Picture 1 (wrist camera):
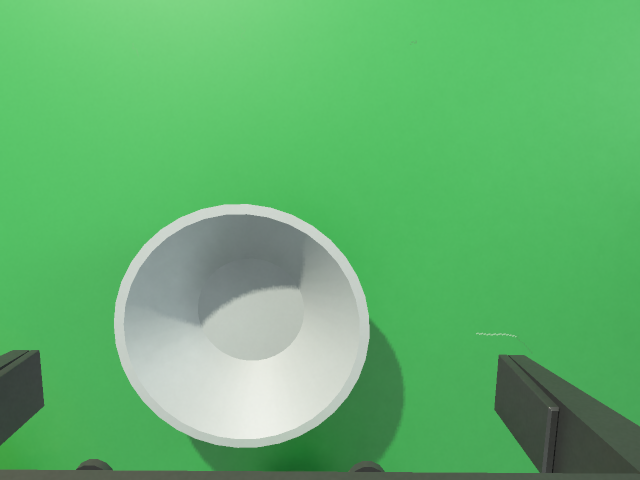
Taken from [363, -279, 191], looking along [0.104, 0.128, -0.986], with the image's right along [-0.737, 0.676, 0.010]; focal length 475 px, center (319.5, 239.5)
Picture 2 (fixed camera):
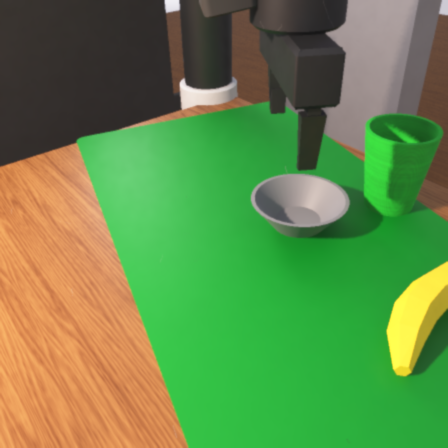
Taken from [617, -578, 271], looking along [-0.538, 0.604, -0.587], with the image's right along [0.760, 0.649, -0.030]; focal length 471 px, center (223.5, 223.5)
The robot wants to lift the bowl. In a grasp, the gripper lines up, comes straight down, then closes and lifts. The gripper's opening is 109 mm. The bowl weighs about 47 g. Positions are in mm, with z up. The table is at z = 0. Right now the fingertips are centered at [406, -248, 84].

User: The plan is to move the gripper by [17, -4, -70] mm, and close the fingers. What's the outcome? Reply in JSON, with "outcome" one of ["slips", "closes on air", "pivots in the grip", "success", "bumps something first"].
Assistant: {"outcome": "success"}

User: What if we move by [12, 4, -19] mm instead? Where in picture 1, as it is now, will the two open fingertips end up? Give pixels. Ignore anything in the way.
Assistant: [63, 384] and [447, 387]

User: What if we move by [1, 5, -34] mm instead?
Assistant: [113, 341] and [461, 345]
